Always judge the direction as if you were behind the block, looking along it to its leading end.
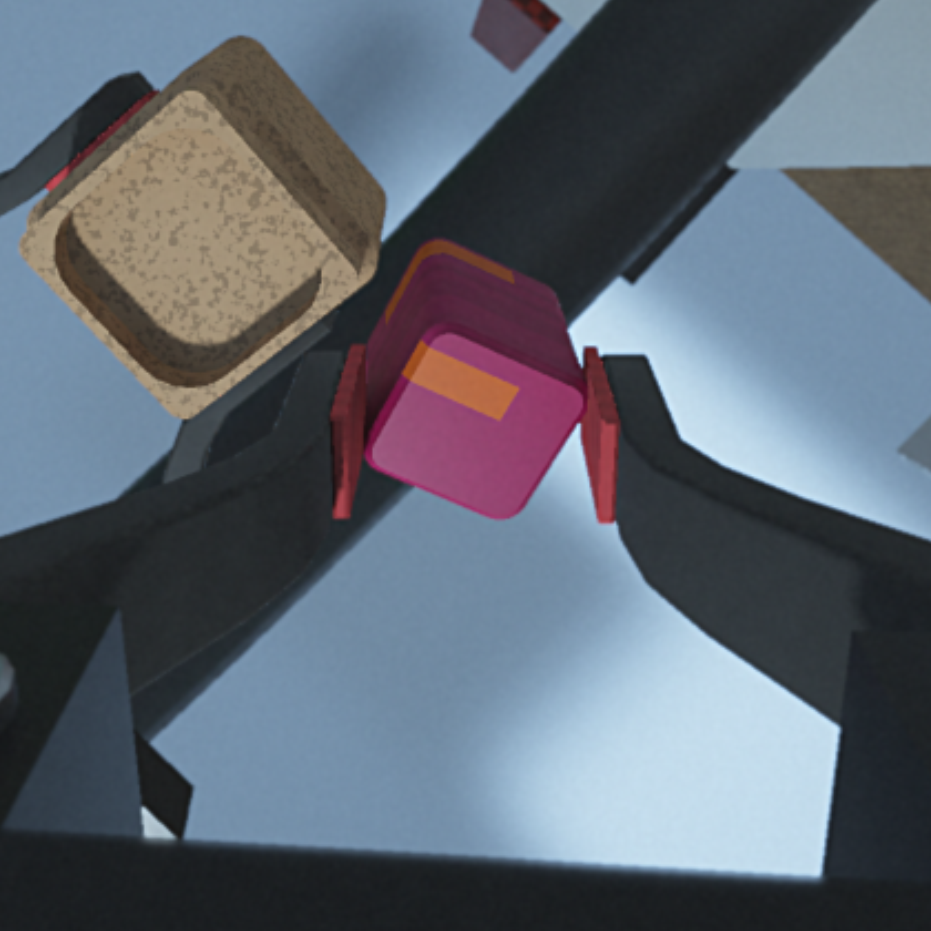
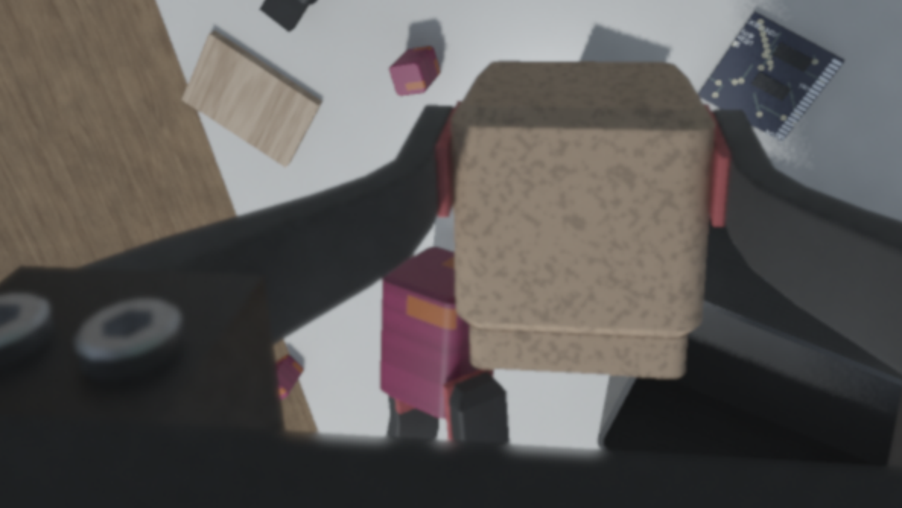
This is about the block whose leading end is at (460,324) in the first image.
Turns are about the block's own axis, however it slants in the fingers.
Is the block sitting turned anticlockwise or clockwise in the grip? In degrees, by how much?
28° clockwise

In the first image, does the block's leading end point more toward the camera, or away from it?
Away
